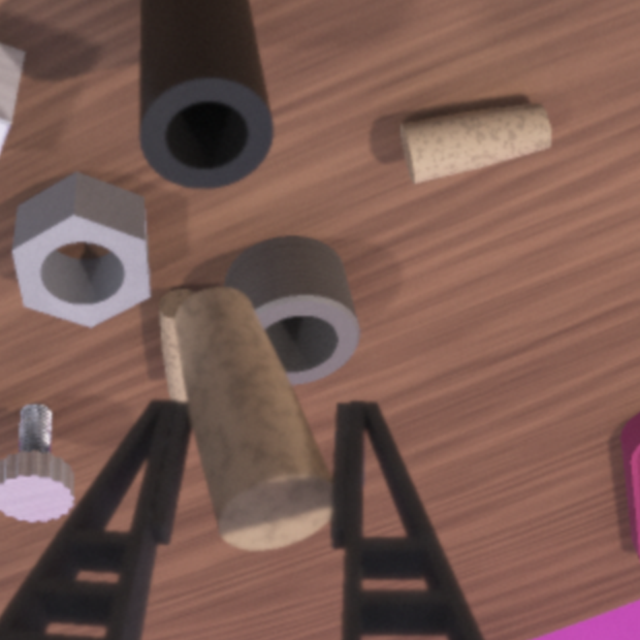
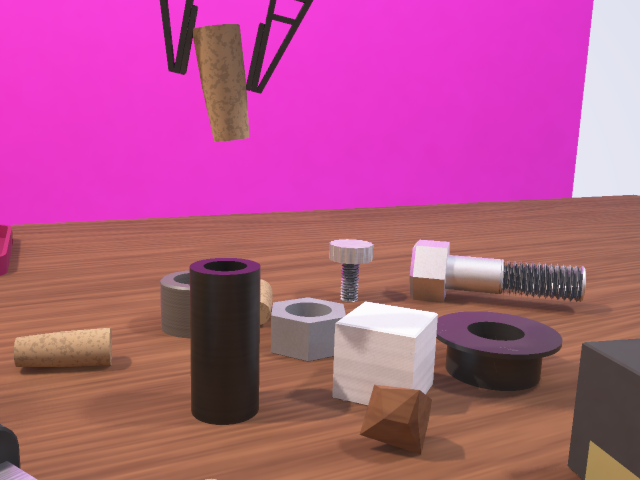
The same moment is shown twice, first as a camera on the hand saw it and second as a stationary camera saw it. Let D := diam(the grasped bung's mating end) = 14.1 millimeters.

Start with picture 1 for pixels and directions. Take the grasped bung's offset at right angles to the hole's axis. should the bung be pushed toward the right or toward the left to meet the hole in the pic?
toward the right
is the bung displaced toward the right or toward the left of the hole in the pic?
toward the left
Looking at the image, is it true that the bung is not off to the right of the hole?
Yes
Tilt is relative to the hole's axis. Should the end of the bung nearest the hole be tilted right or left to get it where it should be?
right
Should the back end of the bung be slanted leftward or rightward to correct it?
It should be slanted leftward.
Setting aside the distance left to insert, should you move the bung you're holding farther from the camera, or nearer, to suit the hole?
Nearer
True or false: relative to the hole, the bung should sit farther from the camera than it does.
False
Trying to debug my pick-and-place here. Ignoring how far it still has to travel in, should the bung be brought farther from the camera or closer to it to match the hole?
Closer
